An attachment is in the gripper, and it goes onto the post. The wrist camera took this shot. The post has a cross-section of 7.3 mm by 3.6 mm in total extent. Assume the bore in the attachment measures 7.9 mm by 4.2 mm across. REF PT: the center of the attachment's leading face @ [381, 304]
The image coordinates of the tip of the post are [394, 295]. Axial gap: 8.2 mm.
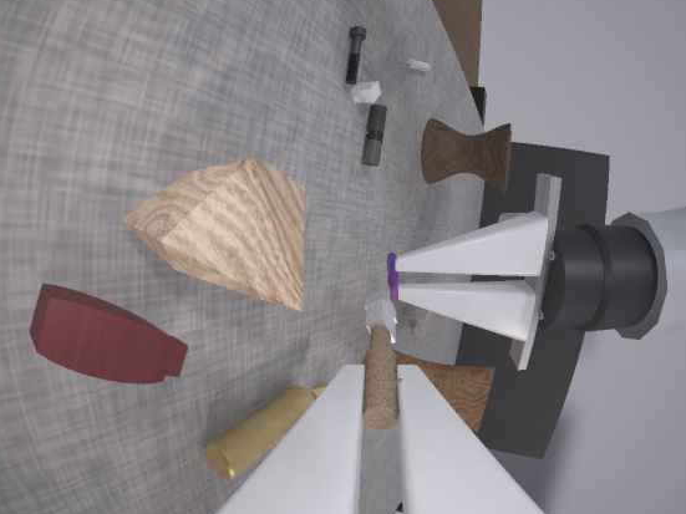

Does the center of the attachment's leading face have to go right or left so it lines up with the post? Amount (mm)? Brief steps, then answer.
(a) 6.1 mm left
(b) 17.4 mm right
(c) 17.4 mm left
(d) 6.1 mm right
Leading end at [381, 304], post at [394, 295]
Gap along the axis ≈ 8.2 mm
Pushed straight on, it lands at [381, 296]
Its miss has a component of 13.4 px left
Scale that way ≈ 2.2 px/mm
Offset = 13.4 / 2.2 = 6.1 mm
Answer: d

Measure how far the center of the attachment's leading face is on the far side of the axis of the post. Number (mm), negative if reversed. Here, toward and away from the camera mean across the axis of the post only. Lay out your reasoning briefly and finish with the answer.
Leading end at [381, 304], post at [394, 295]
Gap along the axis ≈ 8.2 mm
Pushed straight on, it lands at [381, 296]
Its miss has a component of 0.3 px away from the camera
Scale that way ≈ 1.97 px/mm
Offset = 0.3 / 1.97 = 0.2 mm
Answer: 0.2

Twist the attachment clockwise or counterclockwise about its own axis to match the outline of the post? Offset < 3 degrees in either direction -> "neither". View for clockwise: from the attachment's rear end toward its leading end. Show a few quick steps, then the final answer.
Across its leading end, its midline runs from [371, 308] to [390, 300]
Matched to the post, that would run from [370, 304] to [391, 304]
So it's rolled about 27° counterclockwise
Answer: clockwise

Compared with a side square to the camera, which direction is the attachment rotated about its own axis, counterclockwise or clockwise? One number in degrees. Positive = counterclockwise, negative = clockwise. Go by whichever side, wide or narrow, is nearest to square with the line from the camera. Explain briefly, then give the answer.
Across its leading end, its midline runs from [371, 308] to [390, 300]
Square to the camera, that would run from [370, 304] to [391, 304]
So it's rolled about 27° counterclockwise
Answer: 27

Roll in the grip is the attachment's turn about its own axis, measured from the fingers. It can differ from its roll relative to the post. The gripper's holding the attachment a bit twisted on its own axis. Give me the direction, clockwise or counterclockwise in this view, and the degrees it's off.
Counterclockwise, 27°

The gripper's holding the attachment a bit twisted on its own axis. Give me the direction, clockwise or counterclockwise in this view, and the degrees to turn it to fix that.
Clockwise, 27°

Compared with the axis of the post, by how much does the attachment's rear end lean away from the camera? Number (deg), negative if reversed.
0

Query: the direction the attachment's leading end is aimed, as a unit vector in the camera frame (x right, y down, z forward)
[-0.01, -0.31, 0.95]

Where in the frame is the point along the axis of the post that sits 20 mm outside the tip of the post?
[396, 317]

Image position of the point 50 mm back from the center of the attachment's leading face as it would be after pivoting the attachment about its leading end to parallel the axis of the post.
[380, 380]

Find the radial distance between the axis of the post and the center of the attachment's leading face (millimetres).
6.1 mm
